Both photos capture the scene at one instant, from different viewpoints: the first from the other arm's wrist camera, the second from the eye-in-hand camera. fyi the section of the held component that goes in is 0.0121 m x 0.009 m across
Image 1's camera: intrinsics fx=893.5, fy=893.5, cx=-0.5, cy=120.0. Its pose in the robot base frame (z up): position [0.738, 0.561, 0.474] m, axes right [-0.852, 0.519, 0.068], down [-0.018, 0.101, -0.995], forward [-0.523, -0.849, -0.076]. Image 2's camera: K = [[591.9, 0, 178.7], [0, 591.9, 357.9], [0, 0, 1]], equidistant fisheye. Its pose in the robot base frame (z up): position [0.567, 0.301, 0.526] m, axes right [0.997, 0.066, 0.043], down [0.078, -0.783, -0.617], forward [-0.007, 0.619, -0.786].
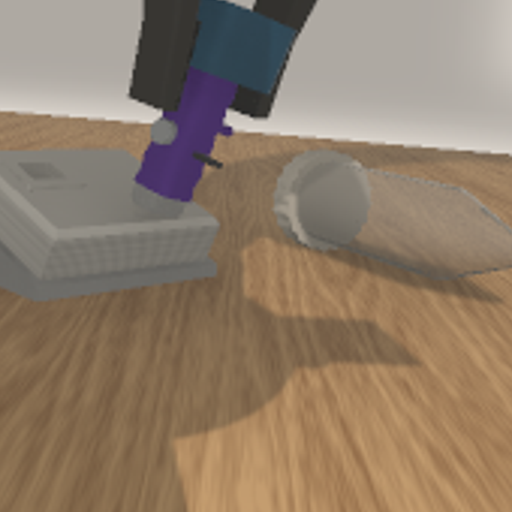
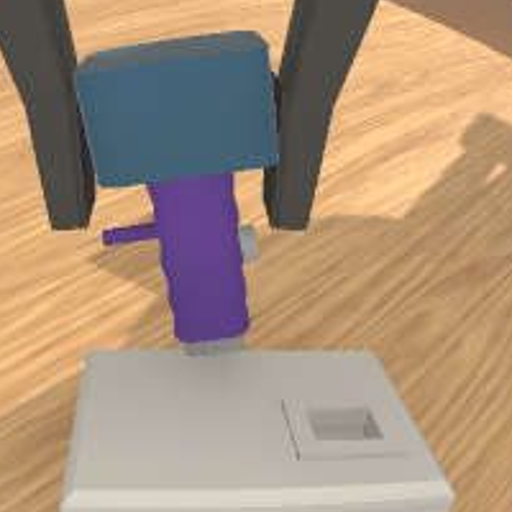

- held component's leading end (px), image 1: (154,209)
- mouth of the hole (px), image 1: (42,171)
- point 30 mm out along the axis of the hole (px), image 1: (74,73)
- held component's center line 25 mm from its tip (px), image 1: (188,125)
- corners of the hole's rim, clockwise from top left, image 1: (15,163), (49,162), (68,178), (34,179)
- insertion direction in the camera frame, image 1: [-0.28, 0.89, 0.35]
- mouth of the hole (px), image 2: (343,423)
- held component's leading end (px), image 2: (214,342)
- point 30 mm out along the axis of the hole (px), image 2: (376,262)
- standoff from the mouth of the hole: 1 mm
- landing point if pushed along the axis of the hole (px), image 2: (214,348)
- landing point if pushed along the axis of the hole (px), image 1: (152,214)
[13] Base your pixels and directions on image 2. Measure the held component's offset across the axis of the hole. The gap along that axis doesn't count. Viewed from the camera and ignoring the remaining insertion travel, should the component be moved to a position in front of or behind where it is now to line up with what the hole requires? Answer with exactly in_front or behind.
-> in_front
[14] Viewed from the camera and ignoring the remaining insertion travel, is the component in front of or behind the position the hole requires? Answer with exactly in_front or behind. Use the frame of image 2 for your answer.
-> behind
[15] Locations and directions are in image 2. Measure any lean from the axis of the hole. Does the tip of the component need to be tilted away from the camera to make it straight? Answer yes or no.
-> no
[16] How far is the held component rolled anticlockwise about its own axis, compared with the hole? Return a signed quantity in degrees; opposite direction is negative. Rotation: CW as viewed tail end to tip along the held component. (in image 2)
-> -2
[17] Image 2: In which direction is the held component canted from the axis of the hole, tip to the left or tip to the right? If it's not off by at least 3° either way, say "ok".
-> right
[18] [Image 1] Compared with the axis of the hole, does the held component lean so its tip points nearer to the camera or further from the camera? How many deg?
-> 13° nearer
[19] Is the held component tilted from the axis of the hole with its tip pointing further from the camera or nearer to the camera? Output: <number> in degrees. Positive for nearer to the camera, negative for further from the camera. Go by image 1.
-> 13
